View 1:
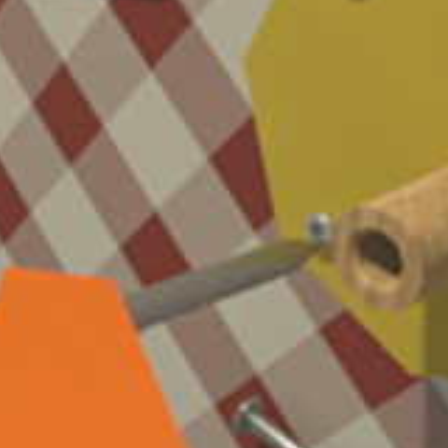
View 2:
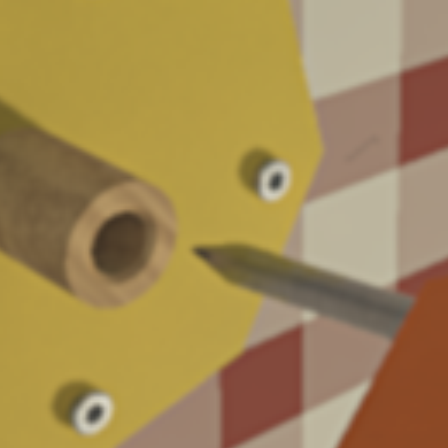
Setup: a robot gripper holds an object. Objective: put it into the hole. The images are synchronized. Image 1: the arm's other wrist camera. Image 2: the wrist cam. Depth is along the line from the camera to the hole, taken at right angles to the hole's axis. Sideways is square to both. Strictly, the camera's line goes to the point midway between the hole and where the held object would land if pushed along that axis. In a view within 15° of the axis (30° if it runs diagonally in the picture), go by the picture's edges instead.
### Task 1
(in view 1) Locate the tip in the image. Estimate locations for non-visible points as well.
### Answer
[325, 241]
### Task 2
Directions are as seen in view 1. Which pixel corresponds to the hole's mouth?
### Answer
[375, 259]
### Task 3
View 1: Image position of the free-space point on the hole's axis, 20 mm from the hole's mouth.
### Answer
[239, 327]
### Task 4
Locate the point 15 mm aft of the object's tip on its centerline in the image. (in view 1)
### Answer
[208, 285]
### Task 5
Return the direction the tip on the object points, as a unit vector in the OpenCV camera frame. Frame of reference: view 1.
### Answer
[0.84, -0.22, 0.49]
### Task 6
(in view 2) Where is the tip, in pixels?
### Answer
[193, 248]
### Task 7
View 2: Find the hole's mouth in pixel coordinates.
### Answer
[123, 245]
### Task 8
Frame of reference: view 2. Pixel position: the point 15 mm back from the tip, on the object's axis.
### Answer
[326, 293]
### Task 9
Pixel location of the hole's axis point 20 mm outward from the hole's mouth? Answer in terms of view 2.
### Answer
[283, 333]
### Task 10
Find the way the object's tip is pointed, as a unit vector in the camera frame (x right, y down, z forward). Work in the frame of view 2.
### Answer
[-0.79, -0.16, 0.60]
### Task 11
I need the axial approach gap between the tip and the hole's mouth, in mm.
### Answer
4.5
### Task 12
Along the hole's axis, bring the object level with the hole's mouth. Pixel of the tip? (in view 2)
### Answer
[160, 231]
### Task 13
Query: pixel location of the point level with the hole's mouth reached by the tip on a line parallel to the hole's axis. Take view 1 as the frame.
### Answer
[354, 228]
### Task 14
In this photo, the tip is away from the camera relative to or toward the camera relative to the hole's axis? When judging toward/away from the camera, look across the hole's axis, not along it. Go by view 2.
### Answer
away
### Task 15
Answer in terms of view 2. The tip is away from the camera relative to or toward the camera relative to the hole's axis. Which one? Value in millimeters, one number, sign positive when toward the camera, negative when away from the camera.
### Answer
-2.9
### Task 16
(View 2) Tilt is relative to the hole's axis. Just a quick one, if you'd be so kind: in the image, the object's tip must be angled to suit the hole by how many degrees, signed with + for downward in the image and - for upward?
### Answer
-7°
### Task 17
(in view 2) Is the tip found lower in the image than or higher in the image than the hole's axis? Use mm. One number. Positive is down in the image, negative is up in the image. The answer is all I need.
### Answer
-2.5
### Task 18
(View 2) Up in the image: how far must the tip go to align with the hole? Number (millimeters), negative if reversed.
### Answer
-2.5
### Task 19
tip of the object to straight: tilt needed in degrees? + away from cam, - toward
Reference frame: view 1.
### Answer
+6°
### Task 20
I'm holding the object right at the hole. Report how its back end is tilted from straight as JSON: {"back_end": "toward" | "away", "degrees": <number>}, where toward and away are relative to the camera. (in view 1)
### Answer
{"back_end": "away", "degrees": 6}
